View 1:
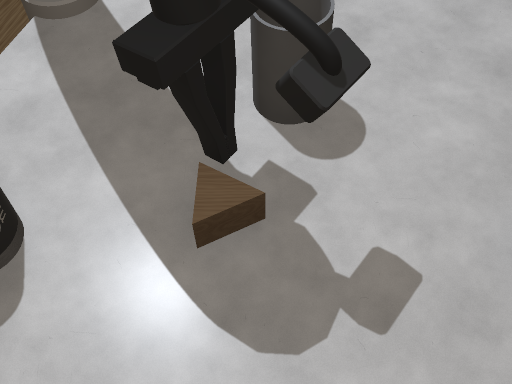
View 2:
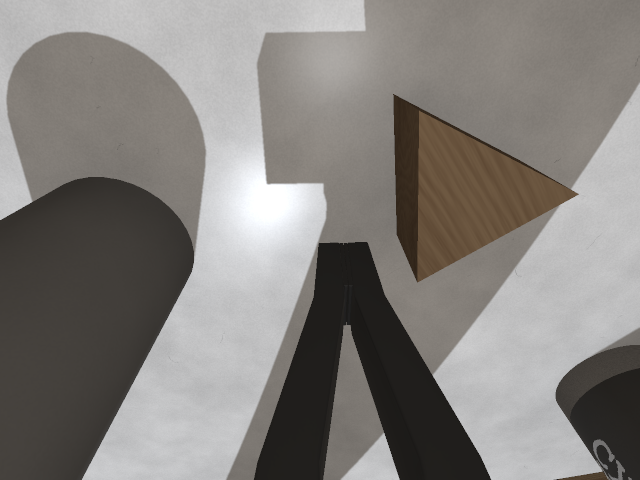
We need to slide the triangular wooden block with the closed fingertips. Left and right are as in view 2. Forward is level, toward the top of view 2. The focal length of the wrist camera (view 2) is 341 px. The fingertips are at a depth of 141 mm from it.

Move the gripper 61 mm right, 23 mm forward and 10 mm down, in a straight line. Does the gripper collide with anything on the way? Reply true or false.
true
